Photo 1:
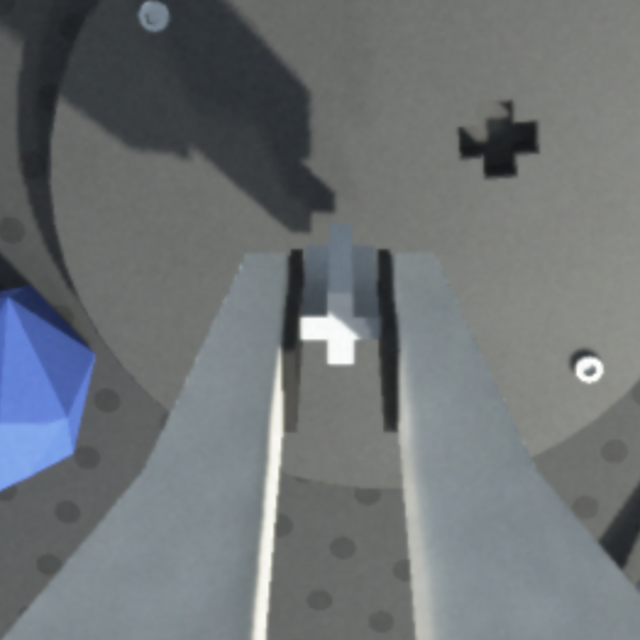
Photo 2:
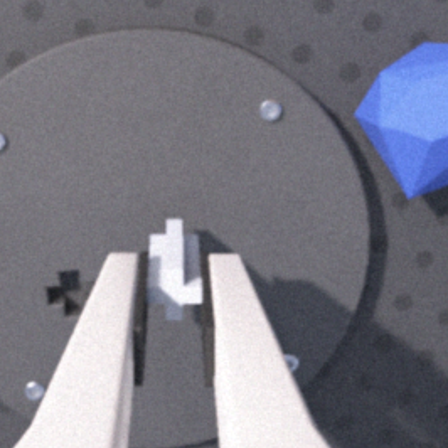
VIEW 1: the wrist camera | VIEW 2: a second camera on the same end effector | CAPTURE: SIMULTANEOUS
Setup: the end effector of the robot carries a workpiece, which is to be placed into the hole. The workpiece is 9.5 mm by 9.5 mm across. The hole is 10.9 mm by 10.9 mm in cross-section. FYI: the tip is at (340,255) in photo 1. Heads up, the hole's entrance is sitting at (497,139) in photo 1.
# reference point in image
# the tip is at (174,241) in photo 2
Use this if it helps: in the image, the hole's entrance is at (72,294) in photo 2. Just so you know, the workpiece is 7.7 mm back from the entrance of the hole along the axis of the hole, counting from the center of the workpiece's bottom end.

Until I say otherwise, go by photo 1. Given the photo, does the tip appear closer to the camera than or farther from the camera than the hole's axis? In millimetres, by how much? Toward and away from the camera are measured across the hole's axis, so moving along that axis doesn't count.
14.2 mm farther
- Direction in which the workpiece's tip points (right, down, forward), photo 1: [0.00, -0.34, 0.94]
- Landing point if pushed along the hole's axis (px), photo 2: (172,228)
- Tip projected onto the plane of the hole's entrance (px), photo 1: (343,236)

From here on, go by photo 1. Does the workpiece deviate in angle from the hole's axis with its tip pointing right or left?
Left

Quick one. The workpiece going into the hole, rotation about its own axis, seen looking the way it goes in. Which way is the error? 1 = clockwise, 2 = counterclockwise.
1

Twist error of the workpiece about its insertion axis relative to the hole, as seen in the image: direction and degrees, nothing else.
clockwise 5.9°
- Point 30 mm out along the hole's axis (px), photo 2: (60,365)
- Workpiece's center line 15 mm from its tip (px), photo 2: (174,271)
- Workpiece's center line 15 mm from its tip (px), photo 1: (340,297)

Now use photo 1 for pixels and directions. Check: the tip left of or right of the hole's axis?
Left
